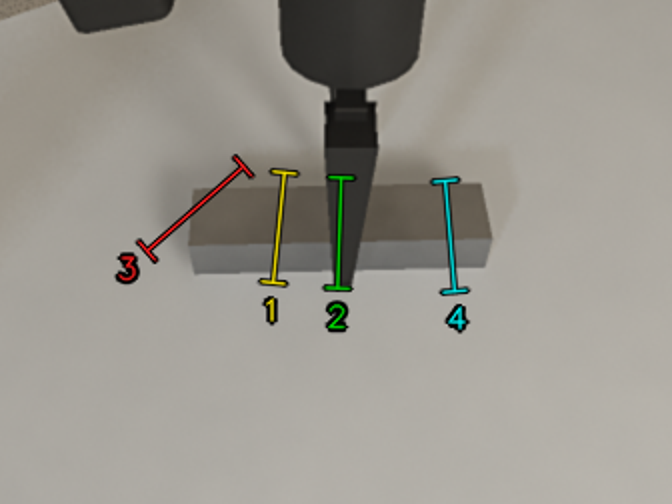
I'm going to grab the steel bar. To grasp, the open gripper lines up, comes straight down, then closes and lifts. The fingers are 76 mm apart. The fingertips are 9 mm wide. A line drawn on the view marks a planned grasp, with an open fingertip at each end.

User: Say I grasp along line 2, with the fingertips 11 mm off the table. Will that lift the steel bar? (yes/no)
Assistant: yes
